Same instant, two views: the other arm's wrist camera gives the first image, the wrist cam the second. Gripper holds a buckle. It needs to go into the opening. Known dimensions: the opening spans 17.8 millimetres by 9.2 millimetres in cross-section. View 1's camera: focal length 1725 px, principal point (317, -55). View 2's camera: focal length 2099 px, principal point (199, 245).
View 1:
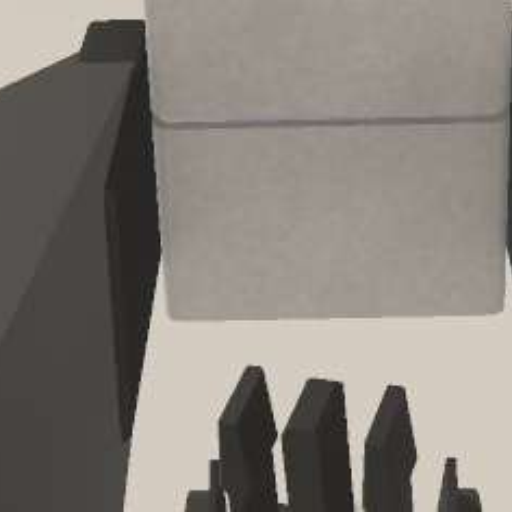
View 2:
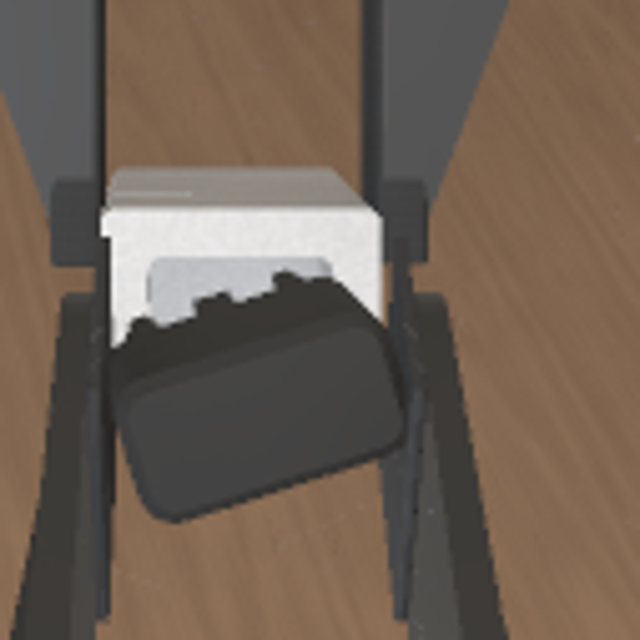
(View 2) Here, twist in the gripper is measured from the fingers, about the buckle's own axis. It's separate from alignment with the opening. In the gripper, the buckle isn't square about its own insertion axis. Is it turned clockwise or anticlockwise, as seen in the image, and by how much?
anticlockwise, 17°
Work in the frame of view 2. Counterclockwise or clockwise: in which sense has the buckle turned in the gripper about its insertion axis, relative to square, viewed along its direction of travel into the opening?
Counterclockwise
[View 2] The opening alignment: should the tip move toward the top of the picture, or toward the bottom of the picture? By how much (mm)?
1 mm up
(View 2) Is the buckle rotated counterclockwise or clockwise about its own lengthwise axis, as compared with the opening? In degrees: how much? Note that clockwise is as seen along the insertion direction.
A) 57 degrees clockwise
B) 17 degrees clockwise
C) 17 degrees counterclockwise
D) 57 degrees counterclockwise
C
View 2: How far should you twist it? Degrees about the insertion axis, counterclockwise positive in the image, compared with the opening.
-17
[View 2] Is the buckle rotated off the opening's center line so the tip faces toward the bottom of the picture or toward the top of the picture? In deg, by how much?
0 degrees
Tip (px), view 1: (312, 404)
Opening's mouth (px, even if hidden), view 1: (333, 250)
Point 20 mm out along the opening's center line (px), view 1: (338, 440)
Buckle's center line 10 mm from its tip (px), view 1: (320, 493)
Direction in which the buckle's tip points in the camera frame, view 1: [-0.08, -0.90, -0.42]
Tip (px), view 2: (222, 336)
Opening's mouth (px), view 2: (240, 303)
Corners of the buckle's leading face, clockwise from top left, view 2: (128, 320), (289, 268), (316, 353), (155, 404)
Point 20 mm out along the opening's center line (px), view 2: (249, 337)
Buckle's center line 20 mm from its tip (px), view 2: (243, 377)
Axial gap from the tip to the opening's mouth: 16 mm
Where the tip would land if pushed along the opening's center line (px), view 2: (217, 309)
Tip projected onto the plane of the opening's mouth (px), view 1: (307, 247)
